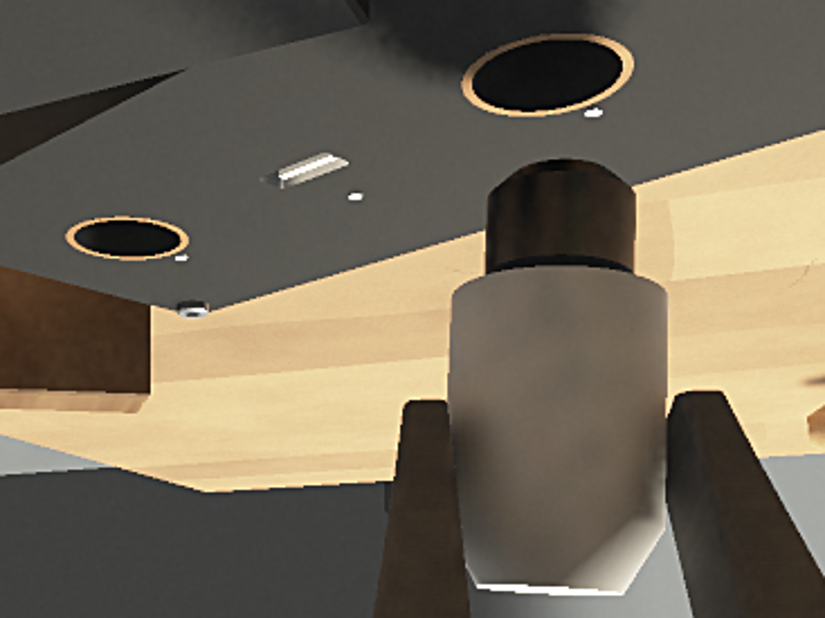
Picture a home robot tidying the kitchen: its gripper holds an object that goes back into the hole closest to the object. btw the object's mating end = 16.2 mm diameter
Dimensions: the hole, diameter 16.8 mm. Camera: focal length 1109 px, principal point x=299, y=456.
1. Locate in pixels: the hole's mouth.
x=546, y=77

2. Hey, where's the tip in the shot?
x=561, y=180

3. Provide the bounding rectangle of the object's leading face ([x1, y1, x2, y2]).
[509, 158, 613, 199]

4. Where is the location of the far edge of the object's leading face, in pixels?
x=562, y=199

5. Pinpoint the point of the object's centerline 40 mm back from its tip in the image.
x=550, y=535

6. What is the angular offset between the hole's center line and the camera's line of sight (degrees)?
63°

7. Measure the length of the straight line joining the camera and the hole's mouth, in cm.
13.6 cm

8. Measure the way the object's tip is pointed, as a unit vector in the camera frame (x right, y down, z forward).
[0.06, -0.99, 0.15]

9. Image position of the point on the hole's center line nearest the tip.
x=552, y=178

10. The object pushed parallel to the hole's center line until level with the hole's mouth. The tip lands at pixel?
x=555, y=79

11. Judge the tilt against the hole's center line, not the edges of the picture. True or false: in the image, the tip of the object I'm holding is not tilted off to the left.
True

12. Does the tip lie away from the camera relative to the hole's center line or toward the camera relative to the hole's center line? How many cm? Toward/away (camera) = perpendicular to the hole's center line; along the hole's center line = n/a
Away, 0.07 cm
